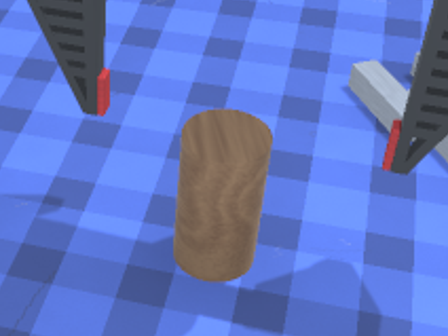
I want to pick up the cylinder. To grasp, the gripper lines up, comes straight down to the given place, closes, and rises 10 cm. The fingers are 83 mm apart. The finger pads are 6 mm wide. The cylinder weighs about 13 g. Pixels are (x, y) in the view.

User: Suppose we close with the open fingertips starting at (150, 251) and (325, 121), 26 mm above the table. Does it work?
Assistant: Yes.
